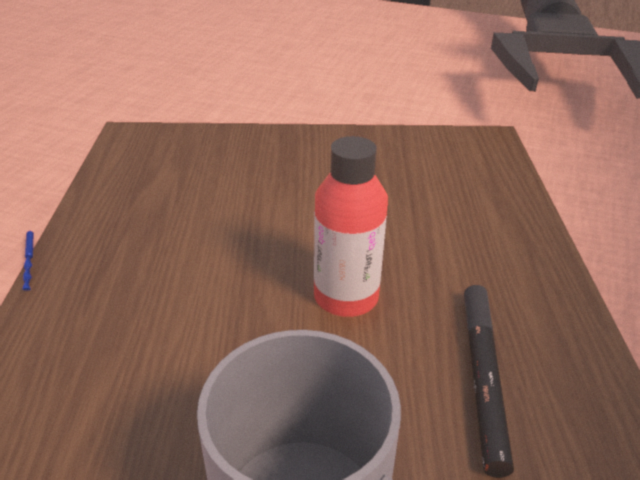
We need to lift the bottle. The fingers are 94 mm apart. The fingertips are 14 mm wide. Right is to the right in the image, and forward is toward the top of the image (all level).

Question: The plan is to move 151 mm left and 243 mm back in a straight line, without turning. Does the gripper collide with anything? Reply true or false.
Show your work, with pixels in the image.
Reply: Path of the gripper's tip: (587, 88) to (482, 244)
Height above the table: 59 mm to 59 mm
Nothing is in the way.
Answer: false
